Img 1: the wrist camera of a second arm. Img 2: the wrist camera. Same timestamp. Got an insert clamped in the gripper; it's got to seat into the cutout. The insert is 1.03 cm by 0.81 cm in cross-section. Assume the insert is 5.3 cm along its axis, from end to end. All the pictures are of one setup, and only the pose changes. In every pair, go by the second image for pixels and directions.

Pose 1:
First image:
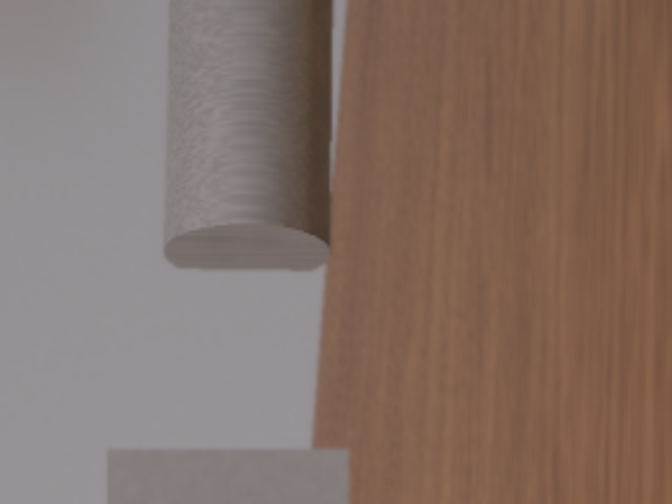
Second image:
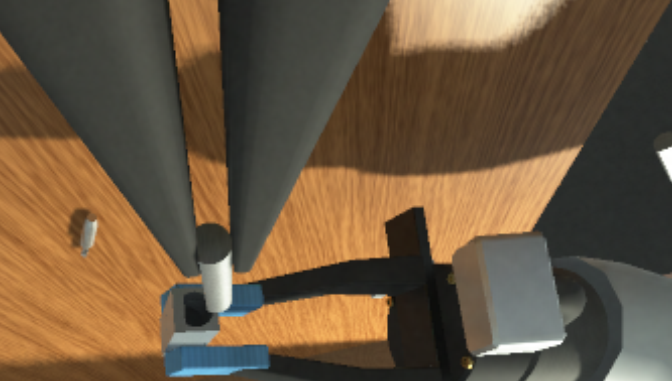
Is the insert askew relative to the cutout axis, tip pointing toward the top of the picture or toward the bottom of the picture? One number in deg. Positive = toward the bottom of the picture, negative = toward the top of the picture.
0.3
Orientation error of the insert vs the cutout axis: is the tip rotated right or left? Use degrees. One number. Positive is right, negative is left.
10.3
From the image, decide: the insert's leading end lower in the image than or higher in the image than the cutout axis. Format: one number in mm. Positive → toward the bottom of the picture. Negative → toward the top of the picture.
-1
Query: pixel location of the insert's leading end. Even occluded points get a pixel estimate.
(215, 296)
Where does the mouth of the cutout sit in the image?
(195, 309)
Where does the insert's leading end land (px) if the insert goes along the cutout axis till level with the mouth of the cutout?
(210, 305)

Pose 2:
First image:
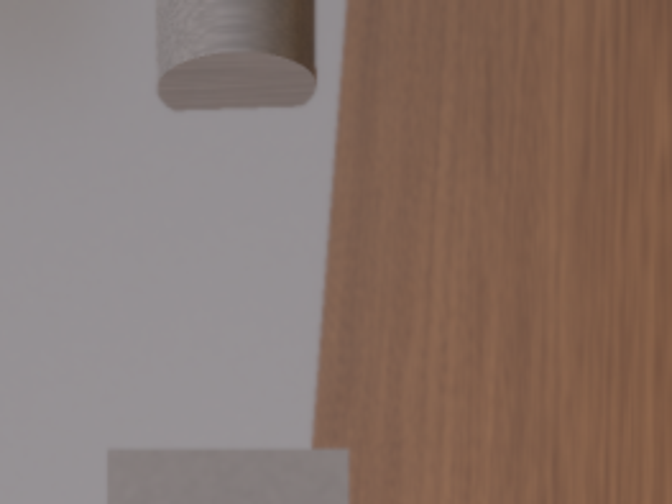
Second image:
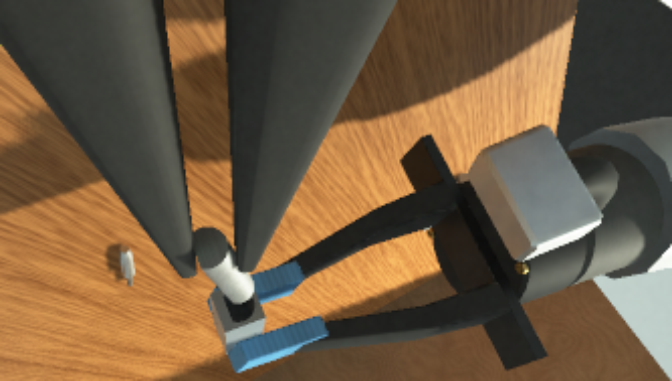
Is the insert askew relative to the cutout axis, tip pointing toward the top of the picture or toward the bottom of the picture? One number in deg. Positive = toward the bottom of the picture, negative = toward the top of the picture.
-3.9
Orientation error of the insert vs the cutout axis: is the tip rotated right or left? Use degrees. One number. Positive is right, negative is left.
8.2
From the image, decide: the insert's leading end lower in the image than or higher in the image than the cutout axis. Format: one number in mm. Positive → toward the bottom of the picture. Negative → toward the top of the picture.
-1
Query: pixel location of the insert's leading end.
(237, 287)
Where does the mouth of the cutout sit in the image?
(237, 305)
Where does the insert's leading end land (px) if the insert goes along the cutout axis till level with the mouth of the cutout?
(237, 303)

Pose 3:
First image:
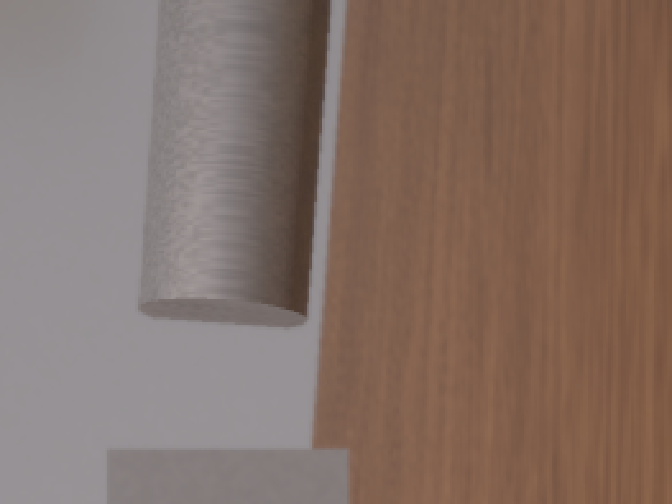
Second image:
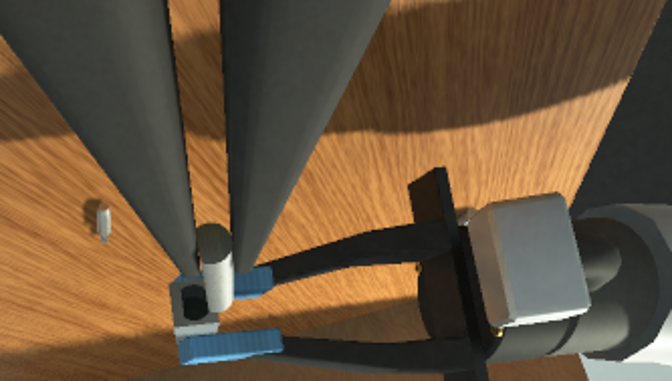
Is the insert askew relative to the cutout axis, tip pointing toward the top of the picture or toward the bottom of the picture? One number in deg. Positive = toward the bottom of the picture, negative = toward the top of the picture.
3.8
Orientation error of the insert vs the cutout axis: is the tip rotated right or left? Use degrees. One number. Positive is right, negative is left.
3.6
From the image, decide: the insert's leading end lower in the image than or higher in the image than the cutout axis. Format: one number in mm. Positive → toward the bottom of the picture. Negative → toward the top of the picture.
0
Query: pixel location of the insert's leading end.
(216, 296)
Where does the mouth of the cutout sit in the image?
(193, 302)
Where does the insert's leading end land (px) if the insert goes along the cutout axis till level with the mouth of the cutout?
(215, 300)
